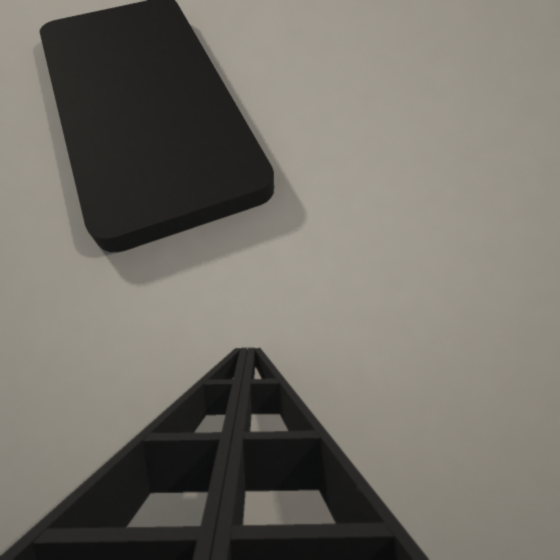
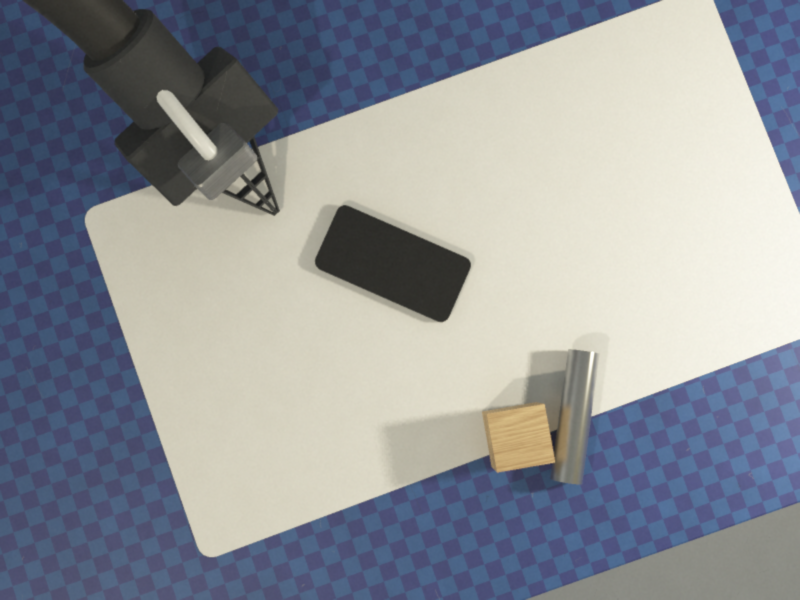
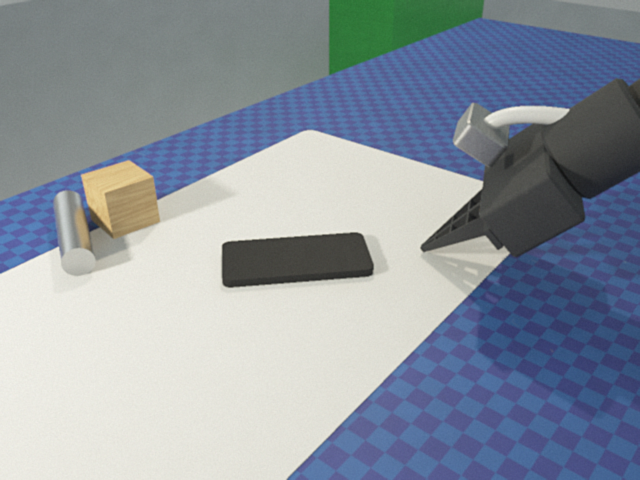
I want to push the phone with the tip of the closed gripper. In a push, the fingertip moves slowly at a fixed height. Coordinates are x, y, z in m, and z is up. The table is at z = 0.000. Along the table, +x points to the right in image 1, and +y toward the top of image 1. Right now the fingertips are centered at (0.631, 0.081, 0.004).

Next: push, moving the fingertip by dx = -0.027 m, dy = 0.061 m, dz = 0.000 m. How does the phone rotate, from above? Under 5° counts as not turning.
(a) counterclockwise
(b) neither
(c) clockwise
b

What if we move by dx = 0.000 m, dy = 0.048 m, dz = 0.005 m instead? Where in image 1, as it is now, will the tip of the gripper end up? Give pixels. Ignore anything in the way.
(252, 210)

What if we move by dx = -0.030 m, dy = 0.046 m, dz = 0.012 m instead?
(155, 198)
